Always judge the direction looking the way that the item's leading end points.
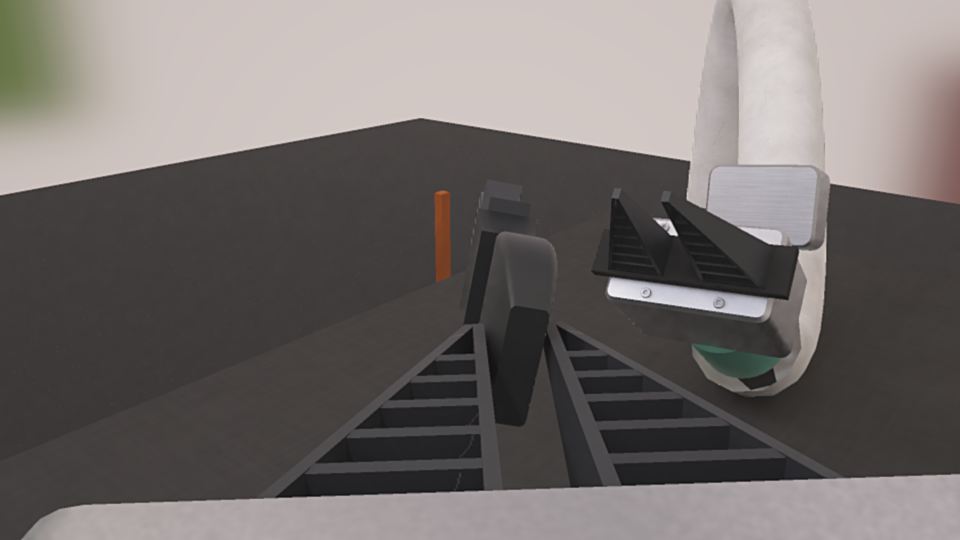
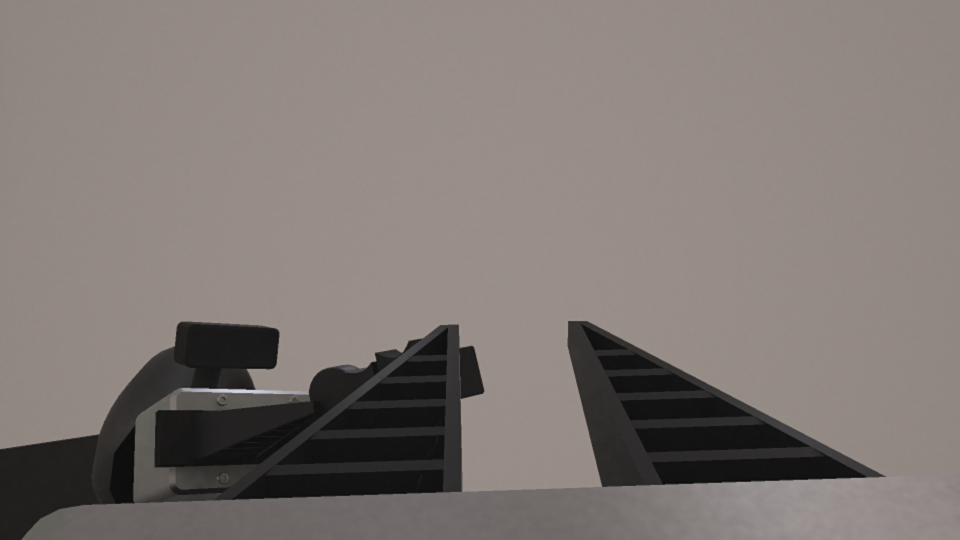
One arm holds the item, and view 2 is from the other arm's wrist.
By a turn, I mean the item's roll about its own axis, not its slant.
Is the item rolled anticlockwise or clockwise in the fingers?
clockwise
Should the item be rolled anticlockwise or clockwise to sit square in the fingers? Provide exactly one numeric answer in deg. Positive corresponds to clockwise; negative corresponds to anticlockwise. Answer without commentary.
-12
